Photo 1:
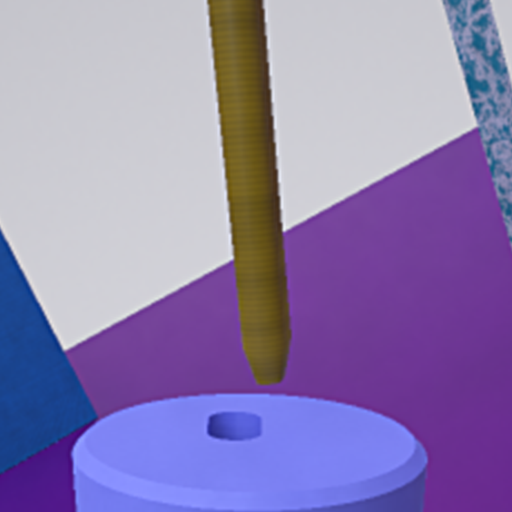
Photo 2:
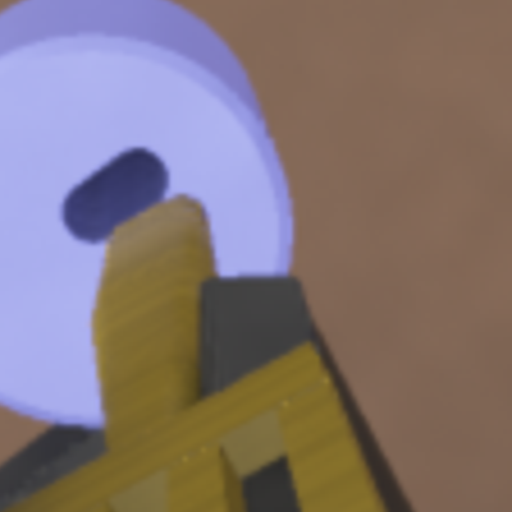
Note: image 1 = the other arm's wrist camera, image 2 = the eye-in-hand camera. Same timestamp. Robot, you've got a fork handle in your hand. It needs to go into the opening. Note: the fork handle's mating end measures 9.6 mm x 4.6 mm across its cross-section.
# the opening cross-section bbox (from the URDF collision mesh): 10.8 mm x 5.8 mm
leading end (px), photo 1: (271, 379)
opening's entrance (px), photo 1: (234, 425)
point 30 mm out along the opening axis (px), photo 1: (232, 118)
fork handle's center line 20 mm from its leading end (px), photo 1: (252, 178)
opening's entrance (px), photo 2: (115, 195)
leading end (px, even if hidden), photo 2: (157, 228)
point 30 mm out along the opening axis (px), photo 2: (115, 276)
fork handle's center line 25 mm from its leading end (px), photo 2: (156, 265)
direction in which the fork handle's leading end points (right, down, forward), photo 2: [-0.05, -0.14, 0.99]
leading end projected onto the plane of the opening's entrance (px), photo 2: (156, 217)
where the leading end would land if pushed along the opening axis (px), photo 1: (270, 421)
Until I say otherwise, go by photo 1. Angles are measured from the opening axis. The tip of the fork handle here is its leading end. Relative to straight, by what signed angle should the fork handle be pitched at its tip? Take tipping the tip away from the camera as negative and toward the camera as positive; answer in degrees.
-2.8°
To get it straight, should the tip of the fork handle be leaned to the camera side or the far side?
Lean it 2.8° to the far side.
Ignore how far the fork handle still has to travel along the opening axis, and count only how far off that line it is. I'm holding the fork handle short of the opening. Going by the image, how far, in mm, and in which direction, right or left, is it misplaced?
3.9 mm, right
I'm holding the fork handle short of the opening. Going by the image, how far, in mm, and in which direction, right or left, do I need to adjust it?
3.9 mm, left
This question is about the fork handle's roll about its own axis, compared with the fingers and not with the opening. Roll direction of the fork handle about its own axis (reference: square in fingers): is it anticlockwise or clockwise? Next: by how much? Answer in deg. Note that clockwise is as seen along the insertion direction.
27.9 degrees anticlockwise
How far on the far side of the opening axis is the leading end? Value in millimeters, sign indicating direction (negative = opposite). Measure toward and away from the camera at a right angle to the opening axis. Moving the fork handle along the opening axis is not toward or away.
1.8
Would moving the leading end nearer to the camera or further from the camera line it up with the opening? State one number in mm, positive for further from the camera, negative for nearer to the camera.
-1.8
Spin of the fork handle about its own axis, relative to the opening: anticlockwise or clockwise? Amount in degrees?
8.2 degrees clockwise
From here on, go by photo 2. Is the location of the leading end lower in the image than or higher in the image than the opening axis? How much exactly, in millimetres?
2.1 mm lower
